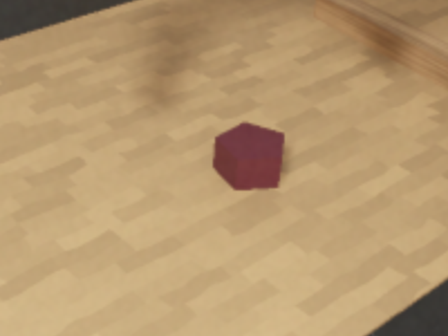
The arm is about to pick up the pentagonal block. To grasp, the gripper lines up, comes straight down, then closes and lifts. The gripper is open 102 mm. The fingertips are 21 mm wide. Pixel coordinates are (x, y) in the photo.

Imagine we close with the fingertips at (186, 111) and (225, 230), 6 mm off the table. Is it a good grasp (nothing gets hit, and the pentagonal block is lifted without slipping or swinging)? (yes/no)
no
